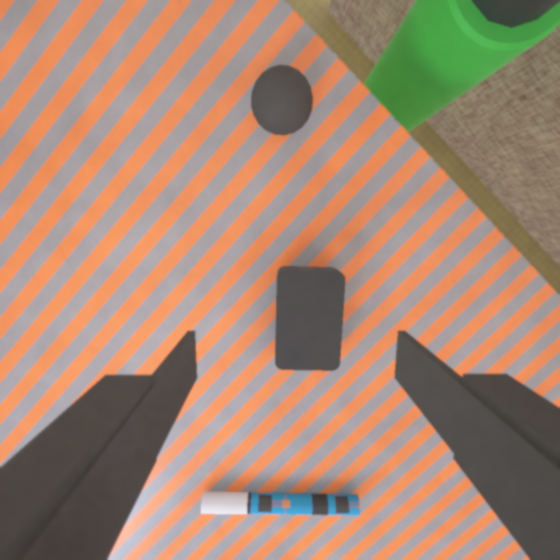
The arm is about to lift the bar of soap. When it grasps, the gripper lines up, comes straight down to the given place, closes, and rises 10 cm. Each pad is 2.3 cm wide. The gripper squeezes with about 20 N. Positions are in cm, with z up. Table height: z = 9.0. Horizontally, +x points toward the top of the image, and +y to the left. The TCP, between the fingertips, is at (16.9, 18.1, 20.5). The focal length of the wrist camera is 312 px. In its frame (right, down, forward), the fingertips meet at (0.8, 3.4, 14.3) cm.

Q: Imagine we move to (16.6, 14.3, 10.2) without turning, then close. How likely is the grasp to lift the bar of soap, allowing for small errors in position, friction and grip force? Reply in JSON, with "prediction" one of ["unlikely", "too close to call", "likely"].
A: {"prediction": "too close to call"}

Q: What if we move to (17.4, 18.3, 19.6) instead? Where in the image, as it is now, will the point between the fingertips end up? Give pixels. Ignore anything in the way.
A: (291, 336)

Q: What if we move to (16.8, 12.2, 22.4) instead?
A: (445, 374)
